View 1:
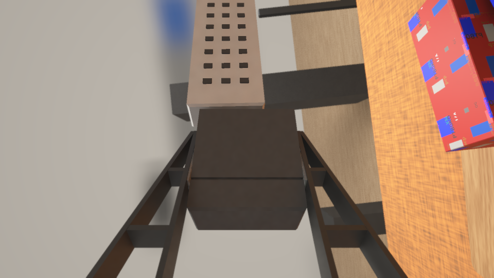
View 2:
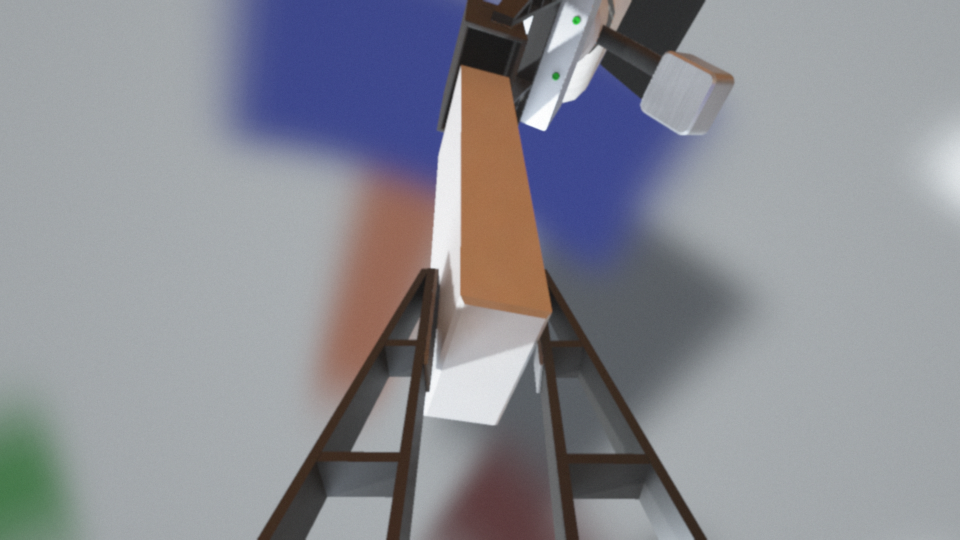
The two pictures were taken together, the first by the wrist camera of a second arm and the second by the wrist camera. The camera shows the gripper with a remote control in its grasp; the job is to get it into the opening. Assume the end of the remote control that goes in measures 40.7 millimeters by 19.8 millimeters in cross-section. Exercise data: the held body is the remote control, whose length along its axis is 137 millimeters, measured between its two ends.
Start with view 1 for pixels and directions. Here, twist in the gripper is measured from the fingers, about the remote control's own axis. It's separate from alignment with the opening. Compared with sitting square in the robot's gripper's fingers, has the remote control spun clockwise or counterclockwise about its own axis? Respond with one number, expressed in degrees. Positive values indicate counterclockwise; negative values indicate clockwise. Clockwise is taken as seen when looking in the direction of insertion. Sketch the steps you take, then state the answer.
Across its tip, its midline runs from x=191, y=117 to x=261, y=115
Square in the fingers, that would run from x=191, y=111 to x=259, y=121
So it's rolled about 15° clockwise
=> -15

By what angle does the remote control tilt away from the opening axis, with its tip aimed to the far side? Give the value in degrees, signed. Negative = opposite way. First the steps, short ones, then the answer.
Tip at x=226, y=116
50 mm back along its center line: x=226, y=54
If it were straight, that would be at x=229, y=57
The difference has a component of 2.9 px to the near side
At about 1.27 px/mm, that's 2.9 / 1.27 = 2.3 mm
Its tail end leans asin(2.3 / 50) = 3° that way, so its tip points to the far side
=> 3

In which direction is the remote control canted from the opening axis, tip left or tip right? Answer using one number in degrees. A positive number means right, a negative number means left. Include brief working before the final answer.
Tip at x=226, y=116
50 mm back along its center line: x=226, y=54
If it were straight, that would be at x=229, y=57
The difference has a component of 3.4 px left
At about 1.54 px/mm, that's 3.4 / 1.54 = 2.2 mm
Its tail end leans asin(2.2 / 50) = 3° that way, so its tip points right
=> 3

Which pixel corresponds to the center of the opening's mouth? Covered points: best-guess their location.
x=247, y=124

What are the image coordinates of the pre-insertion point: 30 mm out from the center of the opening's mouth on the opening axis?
x=247, y=85

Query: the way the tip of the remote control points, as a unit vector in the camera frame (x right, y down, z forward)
[0.04, 0.84, -0.54]

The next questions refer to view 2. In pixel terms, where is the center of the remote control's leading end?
x=472, y=117

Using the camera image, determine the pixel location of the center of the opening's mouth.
x=480, y=87

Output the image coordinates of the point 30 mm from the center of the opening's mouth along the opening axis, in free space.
x=479, y=113

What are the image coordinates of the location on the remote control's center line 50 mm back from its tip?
x=474, y=177

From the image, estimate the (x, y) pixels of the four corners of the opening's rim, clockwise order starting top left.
x=468, y=27, x=521, y=43, x=490, y=141, x=442, y=127

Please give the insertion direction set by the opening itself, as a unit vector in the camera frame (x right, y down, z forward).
[0.01, -0.59, 0.81]

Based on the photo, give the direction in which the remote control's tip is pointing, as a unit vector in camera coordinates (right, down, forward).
[-0.03, -0.64, 0.77]

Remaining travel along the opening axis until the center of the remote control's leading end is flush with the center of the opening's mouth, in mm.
5.9 mm

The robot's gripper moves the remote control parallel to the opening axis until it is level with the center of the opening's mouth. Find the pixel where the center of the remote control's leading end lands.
x=472, y=112

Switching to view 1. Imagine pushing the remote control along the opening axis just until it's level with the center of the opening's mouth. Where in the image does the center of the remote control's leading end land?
x=226, y=124

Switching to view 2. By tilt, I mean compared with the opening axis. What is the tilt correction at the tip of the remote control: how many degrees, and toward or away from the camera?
3° away from the camera

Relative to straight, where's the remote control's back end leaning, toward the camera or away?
It's leaning away from the camera.
